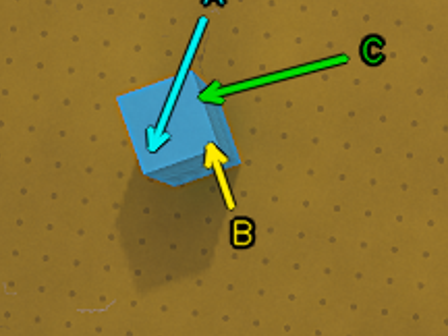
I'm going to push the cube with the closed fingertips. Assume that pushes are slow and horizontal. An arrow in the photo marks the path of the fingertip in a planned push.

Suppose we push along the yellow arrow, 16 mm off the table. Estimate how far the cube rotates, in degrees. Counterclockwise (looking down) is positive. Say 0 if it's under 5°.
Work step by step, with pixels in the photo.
The push goes from (231, 206) to (210, 146).
In the photo, it goes mostly up.
The center of mass is at (182, 132). Projected to the push's height, it's at (178, 129).
The push's line passes right of the center of mass.
Pushing up, right of the center of mass, turns it counterclockwise.
Answer: 29
